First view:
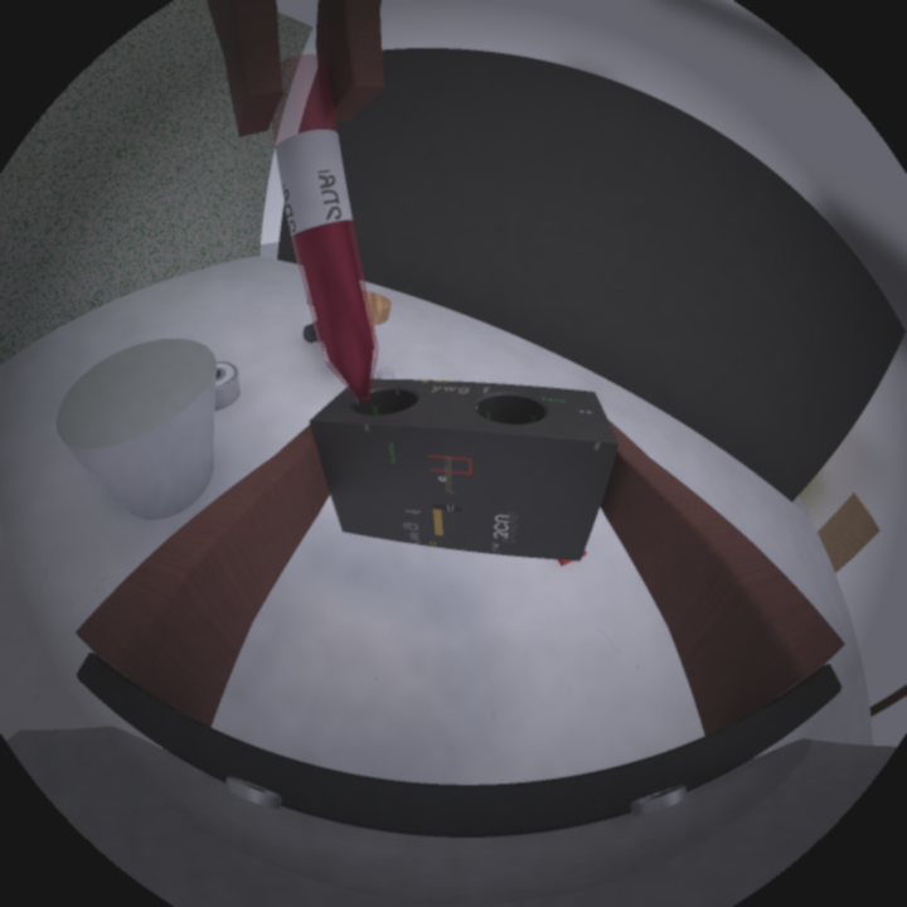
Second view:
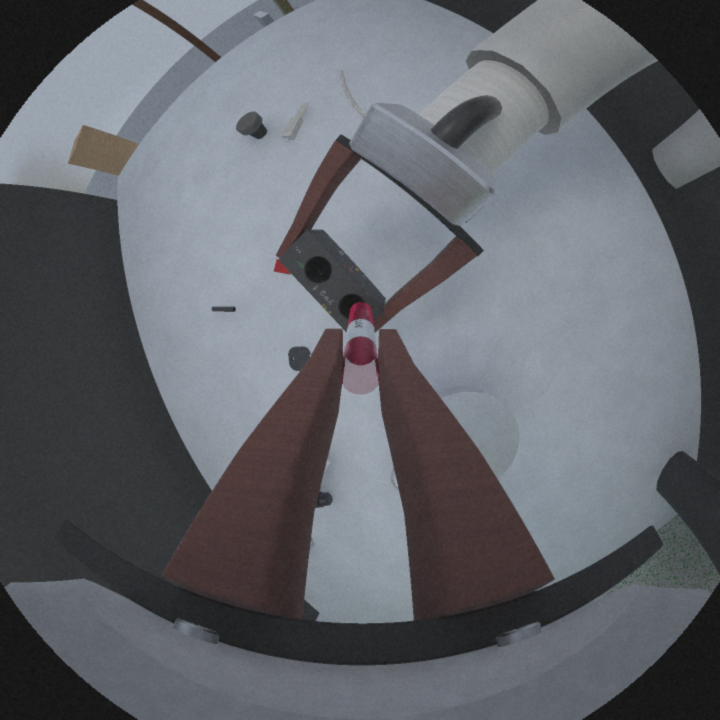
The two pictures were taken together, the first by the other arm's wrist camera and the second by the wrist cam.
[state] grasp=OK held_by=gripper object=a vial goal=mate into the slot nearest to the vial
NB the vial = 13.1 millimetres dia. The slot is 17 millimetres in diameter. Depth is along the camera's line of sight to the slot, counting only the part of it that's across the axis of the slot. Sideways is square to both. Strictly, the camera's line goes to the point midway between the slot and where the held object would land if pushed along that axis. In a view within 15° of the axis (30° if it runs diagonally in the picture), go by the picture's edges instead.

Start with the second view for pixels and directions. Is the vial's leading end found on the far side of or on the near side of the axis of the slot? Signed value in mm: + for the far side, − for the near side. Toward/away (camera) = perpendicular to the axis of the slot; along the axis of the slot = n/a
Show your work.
The second view: tip at (361, 307), slot at (352, 307)
The first view: tip at (364, 398), slot at (384, 399)
Let g be the gap along the axis, d the offset away from the second view's camera, and s the offset to the right in the second view
s ≈ 4.9 mm
In the second view it looks -2.8 mm out along the axis: 0.31 g + 0.95 d - 0.04 s = -2.8
In the first view it looks 1.0 mm out along the axis: 0.92 g + 0.39 d + 0.02 s = 1.0
Solving: g = 2.5 mm, d = -3.6 mm
Final answer: -3.6

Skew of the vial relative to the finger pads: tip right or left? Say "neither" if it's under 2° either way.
neither
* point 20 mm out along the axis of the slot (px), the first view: (376, 323)
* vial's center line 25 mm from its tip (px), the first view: (338, 300)
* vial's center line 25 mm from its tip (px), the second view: (360, 320)
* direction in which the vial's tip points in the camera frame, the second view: [0.01, -0.47, 0.88]
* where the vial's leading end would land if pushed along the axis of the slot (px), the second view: (361, 306)
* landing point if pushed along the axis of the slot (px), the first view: (365, 407)

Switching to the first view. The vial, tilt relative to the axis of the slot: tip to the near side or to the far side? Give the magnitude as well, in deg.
far side, 2°

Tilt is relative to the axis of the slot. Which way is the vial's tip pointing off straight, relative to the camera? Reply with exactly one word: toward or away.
away
